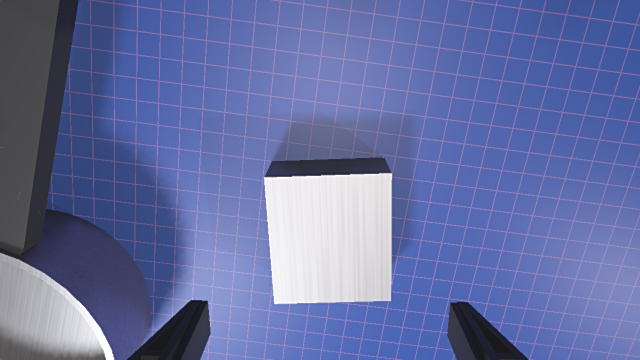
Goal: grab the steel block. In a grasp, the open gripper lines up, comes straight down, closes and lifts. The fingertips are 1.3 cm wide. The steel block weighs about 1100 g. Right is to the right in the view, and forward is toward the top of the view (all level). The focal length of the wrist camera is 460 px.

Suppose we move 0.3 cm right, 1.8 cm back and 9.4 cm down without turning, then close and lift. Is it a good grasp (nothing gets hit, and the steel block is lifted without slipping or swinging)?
Yes
